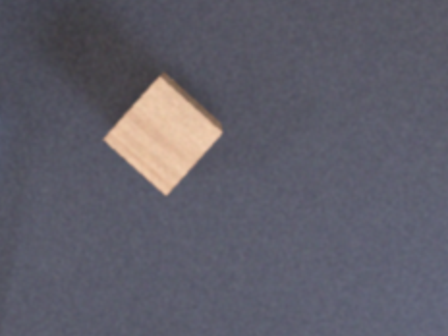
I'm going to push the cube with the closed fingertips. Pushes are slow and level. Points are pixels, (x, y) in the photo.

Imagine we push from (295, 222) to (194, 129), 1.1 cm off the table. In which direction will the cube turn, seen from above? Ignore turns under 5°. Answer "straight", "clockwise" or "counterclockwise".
counterclockwise
